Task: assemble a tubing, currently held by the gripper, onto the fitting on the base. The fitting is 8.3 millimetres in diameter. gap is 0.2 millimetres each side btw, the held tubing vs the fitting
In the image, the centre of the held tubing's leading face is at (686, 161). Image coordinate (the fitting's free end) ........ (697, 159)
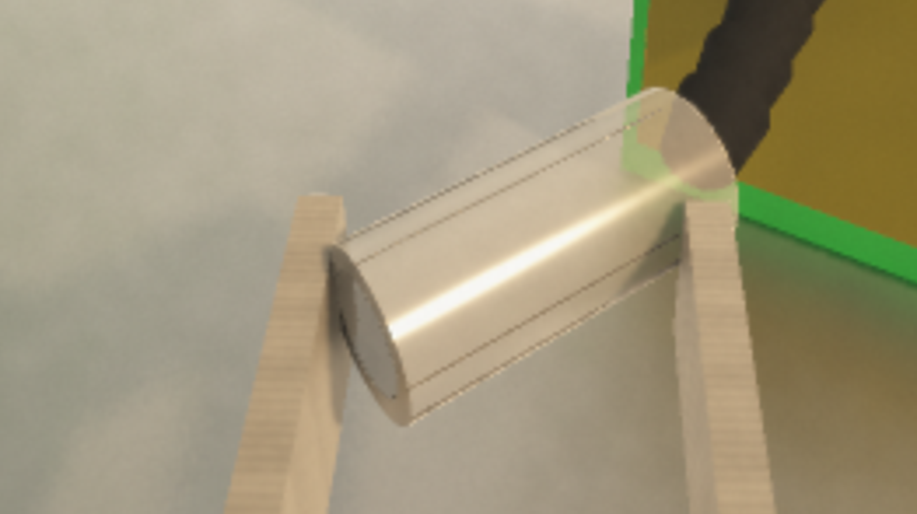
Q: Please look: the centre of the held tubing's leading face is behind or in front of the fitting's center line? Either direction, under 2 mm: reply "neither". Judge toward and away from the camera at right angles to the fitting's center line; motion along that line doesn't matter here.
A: In front

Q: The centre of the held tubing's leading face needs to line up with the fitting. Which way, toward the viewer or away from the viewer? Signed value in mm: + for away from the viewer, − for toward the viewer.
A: 4

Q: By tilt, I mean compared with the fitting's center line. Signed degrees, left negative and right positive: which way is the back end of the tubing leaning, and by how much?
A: -29°

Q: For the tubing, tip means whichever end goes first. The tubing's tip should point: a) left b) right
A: a
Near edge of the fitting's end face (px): (709, 135)
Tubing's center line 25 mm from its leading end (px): (399, 316)
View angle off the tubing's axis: 61°
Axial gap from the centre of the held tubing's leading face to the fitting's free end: 4 mm
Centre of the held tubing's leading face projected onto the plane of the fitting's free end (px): (706, 124)
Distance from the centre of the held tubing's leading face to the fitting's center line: 4 mm
